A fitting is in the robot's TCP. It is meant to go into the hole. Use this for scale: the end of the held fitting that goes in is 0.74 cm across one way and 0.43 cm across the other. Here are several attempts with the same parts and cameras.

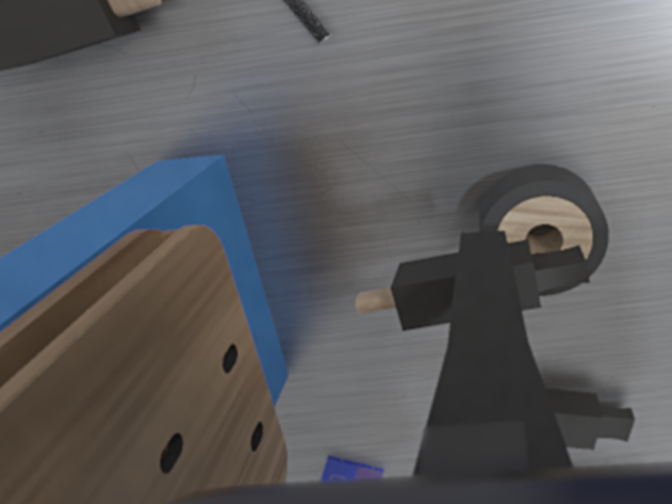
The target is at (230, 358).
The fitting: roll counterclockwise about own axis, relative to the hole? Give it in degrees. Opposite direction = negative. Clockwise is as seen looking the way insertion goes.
-6
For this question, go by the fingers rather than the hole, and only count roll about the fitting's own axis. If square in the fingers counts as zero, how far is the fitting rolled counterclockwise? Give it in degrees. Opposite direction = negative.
-18
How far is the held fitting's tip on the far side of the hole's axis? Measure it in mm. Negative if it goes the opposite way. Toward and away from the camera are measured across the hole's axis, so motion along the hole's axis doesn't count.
15
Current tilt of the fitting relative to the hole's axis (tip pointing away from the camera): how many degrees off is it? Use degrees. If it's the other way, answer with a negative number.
4
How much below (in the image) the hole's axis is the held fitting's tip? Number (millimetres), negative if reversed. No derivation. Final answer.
-12
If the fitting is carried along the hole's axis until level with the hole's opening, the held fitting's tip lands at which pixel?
(256, 310)
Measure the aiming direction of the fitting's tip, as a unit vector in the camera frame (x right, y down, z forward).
[-0.98, 0.19, 0.11]

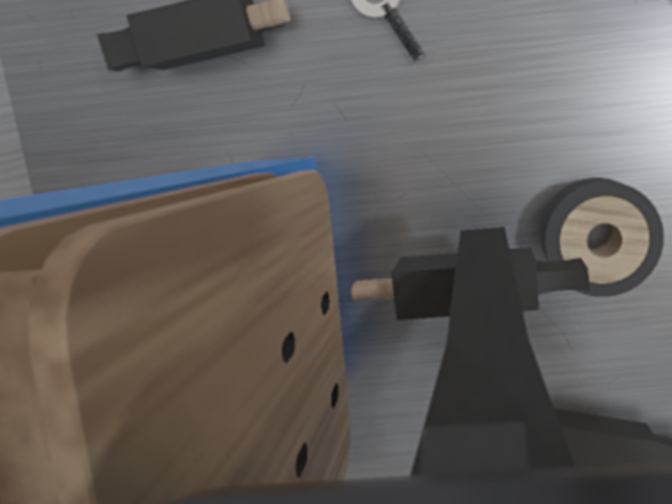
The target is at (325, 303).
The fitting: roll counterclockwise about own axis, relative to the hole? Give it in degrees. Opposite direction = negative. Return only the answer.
0
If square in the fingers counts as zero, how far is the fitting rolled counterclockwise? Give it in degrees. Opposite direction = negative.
-26
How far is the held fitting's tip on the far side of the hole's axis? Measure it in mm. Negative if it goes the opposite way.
6
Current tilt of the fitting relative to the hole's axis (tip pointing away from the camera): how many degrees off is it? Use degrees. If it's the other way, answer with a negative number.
2
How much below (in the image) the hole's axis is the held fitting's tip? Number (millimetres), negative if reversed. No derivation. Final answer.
-3
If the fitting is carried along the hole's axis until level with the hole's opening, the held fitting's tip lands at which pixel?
(331, 292)
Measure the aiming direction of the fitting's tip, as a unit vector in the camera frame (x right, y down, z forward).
[-0.99, 0.08, 0.06]
